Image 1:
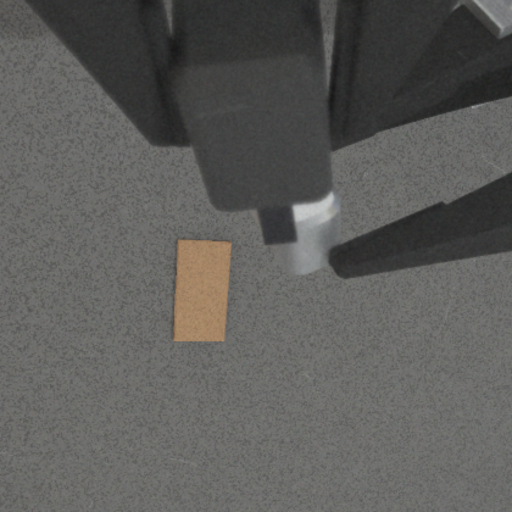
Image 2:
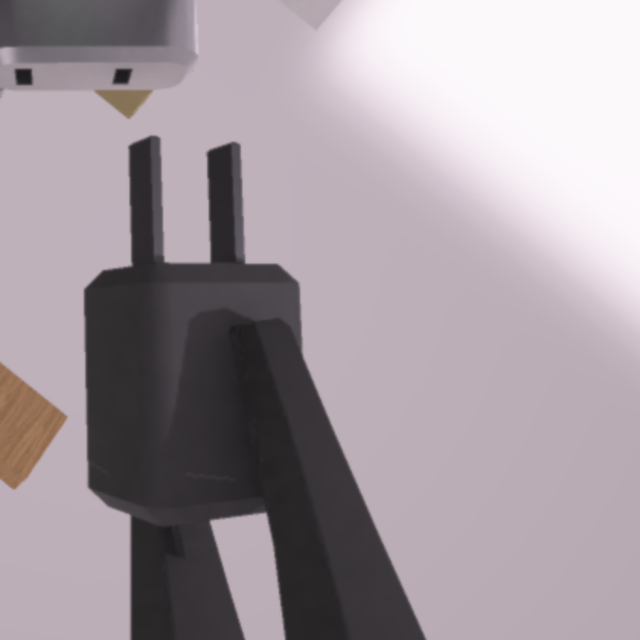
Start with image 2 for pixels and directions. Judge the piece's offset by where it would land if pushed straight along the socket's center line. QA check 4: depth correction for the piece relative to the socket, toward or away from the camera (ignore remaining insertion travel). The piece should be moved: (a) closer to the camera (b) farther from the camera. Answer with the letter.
a
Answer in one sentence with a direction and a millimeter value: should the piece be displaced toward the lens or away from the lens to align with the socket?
It should be displaced 9 mm toward the lens.
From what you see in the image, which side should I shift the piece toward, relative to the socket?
The left
